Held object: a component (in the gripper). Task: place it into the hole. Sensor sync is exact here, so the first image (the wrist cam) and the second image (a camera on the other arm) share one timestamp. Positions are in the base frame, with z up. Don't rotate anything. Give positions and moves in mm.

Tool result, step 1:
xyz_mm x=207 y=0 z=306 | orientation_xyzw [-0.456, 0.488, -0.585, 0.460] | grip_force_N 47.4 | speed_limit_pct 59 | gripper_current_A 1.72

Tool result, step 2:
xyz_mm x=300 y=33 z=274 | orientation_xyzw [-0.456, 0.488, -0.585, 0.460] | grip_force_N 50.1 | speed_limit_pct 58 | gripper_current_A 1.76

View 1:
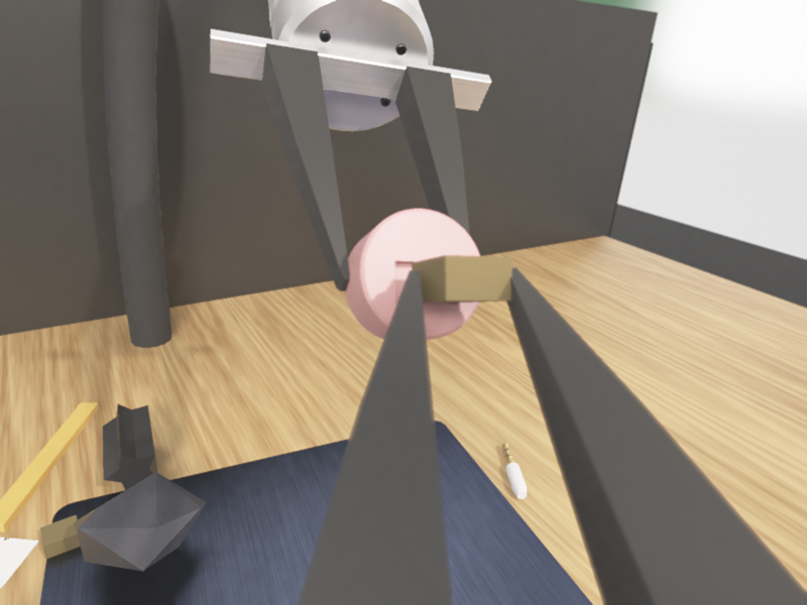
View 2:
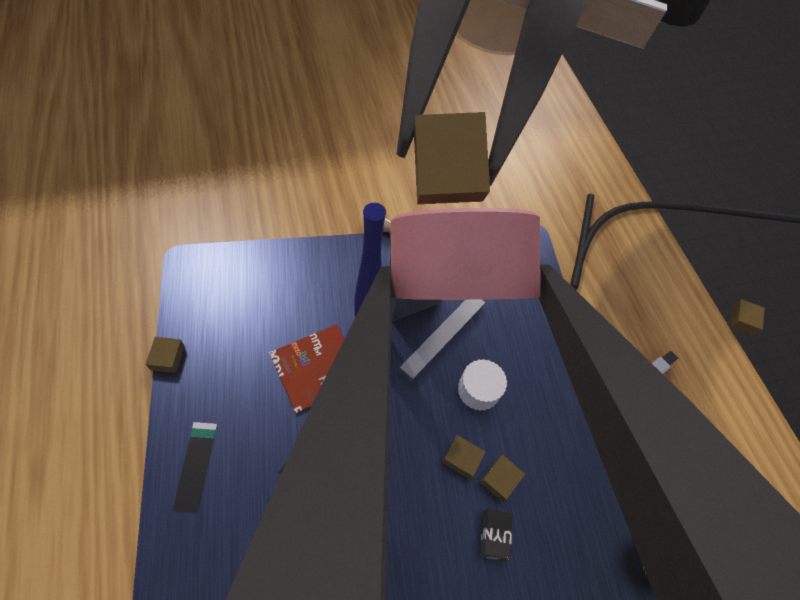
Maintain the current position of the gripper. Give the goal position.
x=300 y=33 z=274

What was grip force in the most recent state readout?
50.1 N
